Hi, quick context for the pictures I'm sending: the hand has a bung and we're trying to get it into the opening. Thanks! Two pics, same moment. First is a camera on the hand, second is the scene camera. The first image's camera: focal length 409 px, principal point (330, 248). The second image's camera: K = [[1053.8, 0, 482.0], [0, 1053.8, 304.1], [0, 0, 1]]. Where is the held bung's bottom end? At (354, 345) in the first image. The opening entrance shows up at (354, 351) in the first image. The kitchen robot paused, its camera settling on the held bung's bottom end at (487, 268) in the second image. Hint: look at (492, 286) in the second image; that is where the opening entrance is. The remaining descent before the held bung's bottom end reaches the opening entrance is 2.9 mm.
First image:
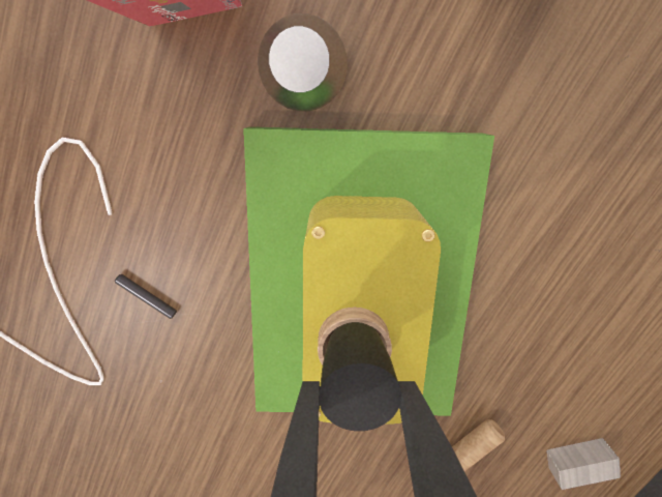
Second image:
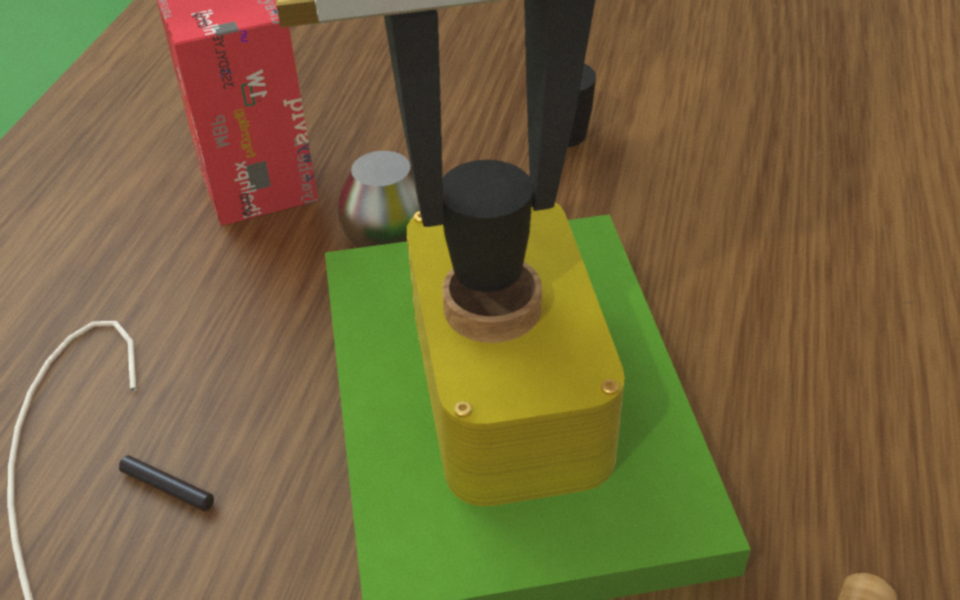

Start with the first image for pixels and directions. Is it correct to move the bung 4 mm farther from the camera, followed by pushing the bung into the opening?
Yes. It's already straight, so go ahead.
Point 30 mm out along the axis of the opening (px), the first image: (360, 405)
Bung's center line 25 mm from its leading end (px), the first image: (359, 389)
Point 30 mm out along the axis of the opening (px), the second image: (490, 203)
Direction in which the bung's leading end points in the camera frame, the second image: [0.02, 0.72, 0.70]
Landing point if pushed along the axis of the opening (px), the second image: (488, 275)
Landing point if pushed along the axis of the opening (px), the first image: (354, 340)
